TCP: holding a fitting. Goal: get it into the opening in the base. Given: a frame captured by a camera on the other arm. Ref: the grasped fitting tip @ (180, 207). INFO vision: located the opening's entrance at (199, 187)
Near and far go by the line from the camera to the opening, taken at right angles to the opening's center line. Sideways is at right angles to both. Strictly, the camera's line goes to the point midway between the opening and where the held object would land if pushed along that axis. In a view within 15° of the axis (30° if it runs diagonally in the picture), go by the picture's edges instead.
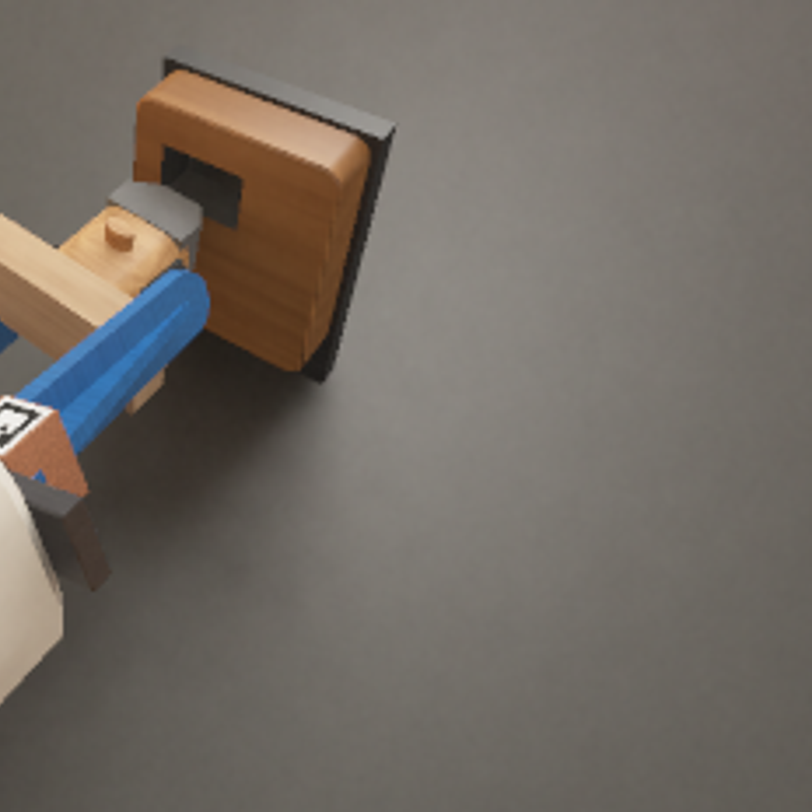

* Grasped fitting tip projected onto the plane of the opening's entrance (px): (188, 199)
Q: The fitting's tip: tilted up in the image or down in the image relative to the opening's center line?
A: Down
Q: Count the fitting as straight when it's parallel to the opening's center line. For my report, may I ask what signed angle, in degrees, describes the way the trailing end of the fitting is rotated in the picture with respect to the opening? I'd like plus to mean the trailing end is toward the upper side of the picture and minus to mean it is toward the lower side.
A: +2°
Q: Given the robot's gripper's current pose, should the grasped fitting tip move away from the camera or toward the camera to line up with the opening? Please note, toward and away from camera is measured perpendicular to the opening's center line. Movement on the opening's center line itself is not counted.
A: Toward
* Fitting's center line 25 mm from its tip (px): (128, 253)
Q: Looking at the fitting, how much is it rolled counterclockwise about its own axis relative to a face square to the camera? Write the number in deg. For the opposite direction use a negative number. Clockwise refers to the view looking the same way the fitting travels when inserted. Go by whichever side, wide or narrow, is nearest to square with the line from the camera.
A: 27
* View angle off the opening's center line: 47 degrees
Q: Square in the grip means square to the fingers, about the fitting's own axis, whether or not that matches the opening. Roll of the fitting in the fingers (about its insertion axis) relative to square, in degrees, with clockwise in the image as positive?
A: 29°
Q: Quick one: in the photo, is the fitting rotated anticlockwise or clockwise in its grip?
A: It's rotated clockwise in its grip.
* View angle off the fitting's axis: 51 degrees
